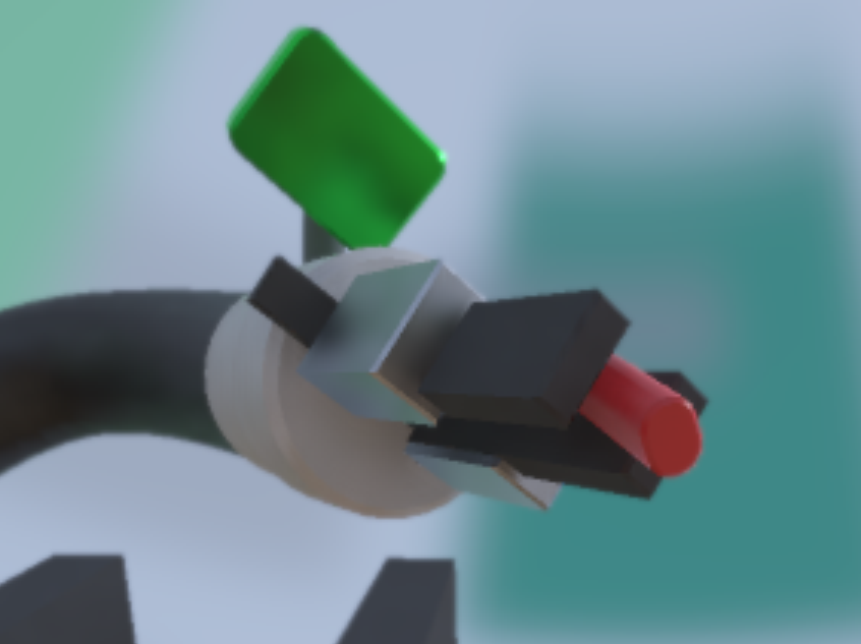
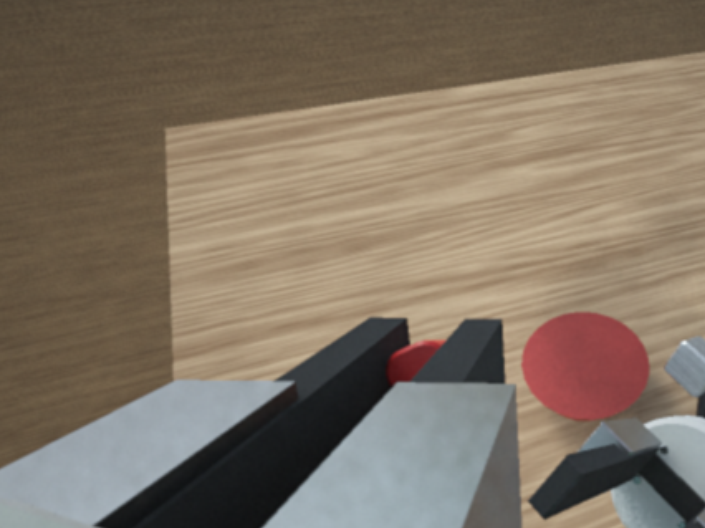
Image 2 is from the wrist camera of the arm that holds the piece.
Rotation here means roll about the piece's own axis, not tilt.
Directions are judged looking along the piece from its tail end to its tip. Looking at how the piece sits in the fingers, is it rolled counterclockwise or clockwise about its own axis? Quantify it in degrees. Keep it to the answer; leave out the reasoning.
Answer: counterclockwise, 25.8°
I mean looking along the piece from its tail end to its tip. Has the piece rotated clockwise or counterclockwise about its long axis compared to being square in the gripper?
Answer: counterclockwise
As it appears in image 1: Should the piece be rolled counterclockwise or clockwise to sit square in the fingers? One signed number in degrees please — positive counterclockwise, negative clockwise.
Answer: 25.8
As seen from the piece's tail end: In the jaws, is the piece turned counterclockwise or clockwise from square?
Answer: counterclockwise
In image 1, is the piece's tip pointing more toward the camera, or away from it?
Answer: toward
